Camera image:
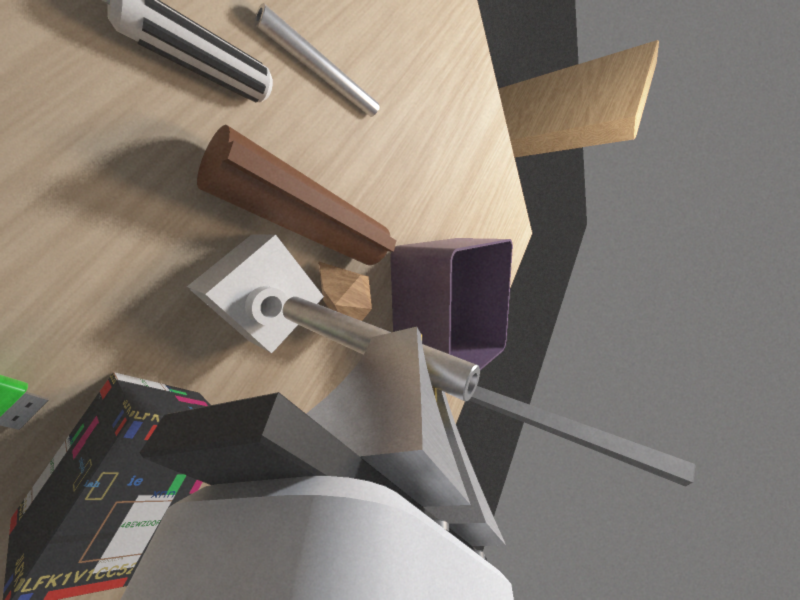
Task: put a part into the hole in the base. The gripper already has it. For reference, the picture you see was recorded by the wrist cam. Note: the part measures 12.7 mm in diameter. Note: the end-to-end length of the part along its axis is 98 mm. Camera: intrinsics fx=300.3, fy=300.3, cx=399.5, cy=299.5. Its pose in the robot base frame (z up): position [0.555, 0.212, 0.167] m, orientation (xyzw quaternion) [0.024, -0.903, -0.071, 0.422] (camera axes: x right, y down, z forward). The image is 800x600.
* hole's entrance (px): x=271, y=306
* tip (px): x=293, y=308
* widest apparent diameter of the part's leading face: 25 px
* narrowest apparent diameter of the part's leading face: 20 px
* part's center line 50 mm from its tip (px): x=366, y=339
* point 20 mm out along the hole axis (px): x=289, y=312
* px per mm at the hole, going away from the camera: 1.6
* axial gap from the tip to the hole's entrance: 30.1 mm
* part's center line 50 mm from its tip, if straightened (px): x=359, y=329
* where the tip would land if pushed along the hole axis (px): x=265, y=299

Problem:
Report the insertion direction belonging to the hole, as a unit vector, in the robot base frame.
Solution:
[0.00, 0.00, -1.00]

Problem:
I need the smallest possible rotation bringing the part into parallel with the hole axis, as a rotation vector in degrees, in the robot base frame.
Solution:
[6, 5, 0]

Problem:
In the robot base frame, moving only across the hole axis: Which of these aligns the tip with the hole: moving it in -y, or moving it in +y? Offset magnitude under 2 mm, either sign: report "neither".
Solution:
+y

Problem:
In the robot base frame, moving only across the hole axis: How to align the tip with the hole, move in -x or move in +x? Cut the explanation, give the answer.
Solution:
-x

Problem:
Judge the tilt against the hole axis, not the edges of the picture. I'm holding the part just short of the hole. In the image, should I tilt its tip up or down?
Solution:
Down

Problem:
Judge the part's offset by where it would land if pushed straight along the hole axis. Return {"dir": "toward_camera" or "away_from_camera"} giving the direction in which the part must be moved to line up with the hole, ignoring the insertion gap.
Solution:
{"dir": "away_from_camera"}

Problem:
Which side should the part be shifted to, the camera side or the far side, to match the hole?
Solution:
The far side, 4.9 mm.

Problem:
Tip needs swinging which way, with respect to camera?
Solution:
Away from the camera.

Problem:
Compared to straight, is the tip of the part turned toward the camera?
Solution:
Yes
